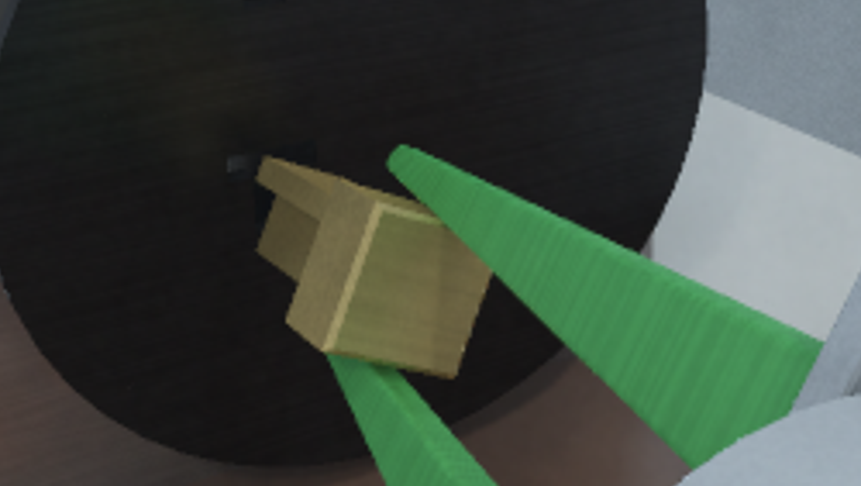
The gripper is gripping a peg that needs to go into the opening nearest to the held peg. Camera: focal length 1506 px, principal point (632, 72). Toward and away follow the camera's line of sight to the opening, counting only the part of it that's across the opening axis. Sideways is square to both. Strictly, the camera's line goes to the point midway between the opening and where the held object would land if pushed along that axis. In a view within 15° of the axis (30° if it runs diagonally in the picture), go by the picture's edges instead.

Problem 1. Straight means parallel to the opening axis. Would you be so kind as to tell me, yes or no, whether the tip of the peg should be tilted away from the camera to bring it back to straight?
No
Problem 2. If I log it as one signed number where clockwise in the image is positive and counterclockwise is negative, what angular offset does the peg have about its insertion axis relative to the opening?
27°
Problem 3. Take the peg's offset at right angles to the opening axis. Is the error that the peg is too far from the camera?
No
